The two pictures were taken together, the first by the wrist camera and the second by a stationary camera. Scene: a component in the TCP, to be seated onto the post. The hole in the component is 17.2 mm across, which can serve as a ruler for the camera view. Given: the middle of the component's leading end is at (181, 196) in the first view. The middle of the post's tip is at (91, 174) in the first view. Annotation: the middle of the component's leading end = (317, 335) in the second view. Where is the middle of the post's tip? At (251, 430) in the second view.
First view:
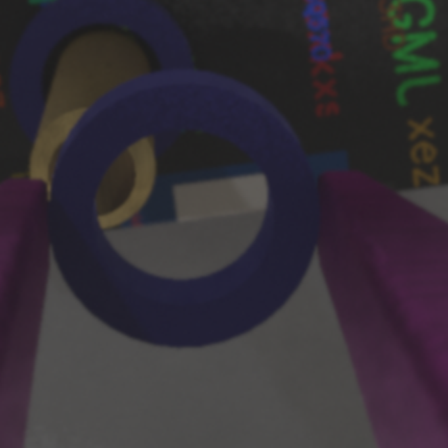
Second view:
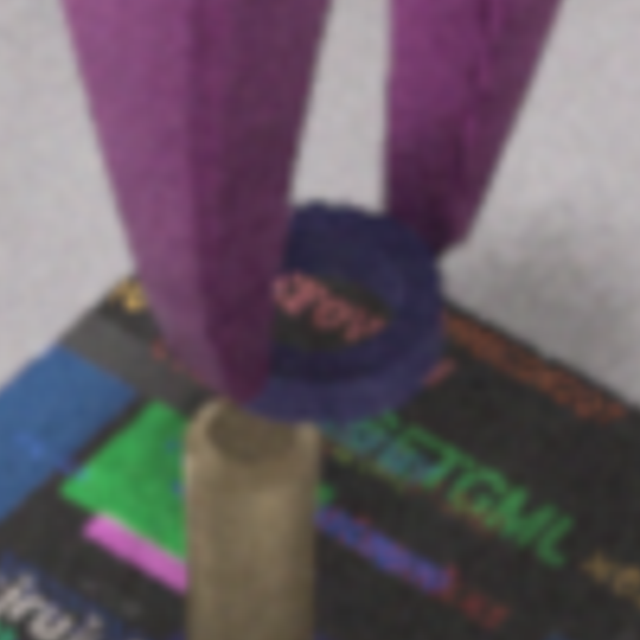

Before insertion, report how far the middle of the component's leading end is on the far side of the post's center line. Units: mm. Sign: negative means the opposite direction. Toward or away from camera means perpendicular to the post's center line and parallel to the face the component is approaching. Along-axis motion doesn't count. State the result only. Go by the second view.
6

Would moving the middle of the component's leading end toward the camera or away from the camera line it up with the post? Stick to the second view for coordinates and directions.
toward
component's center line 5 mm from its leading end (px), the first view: (183, 212)
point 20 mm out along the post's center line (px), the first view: (84, 238)
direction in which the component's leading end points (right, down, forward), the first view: [0.00, -0.14, 0.99]
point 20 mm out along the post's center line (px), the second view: (252, 293)
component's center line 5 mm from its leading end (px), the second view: (318, 301)
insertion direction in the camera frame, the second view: [-0.04, 0.73, 0.68]
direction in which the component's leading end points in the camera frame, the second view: [-0.04, 0.73, 0.68]
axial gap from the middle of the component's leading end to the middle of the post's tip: 7 mm
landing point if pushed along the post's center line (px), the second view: (316, 385)
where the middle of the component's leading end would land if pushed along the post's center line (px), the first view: (178, 174)
